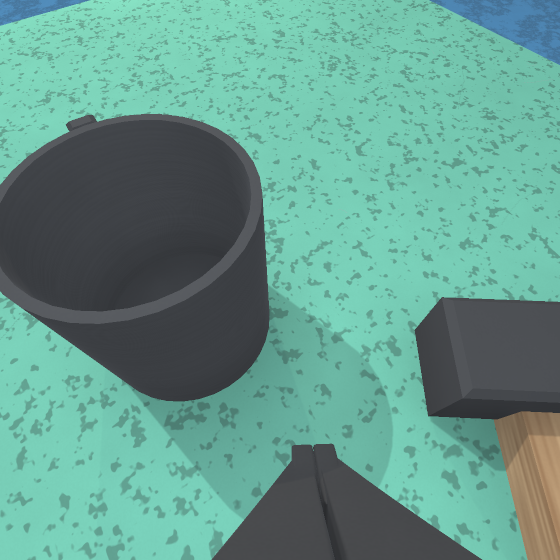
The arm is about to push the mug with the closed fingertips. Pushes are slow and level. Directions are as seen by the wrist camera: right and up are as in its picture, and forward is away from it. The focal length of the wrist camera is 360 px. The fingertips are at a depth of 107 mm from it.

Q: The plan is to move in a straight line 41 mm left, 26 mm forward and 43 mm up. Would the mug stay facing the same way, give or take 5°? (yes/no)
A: yes

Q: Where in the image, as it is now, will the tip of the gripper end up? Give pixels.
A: (193, 303)

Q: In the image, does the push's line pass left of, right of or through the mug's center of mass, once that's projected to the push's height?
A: Through it
